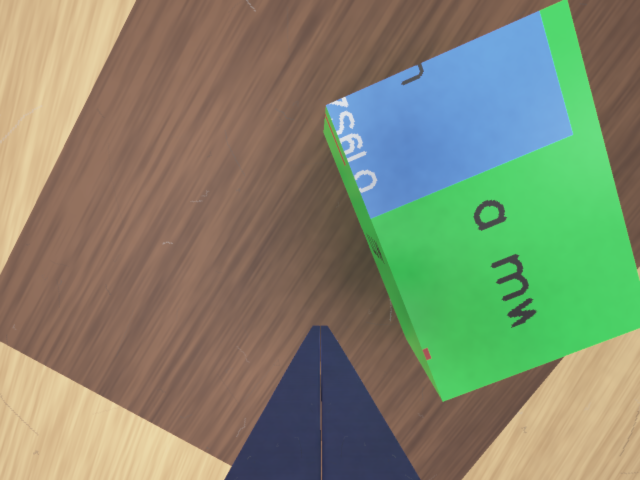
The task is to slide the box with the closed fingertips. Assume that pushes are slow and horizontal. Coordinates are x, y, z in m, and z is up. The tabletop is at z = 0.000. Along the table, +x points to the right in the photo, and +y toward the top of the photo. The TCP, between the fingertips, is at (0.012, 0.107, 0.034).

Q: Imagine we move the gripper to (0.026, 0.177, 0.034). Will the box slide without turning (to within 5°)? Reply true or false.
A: false

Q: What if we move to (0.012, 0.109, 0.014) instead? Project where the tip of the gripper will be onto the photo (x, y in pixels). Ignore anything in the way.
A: (319, 309)
